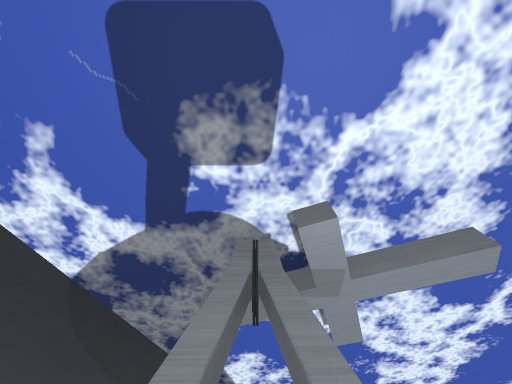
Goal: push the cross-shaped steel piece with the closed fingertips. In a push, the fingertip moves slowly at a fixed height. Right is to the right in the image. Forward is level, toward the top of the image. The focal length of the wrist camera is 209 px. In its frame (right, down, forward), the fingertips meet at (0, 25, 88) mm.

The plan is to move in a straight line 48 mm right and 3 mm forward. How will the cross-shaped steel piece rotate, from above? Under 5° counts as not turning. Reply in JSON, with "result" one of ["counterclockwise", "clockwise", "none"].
{"result": "clockwise"}

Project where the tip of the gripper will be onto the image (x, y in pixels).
(371, 246)

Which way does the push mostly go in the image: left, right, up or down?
right

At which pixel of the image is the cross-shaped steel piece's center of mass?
(331, 283)

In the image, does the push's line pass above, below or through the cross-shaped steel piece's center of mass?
Above it
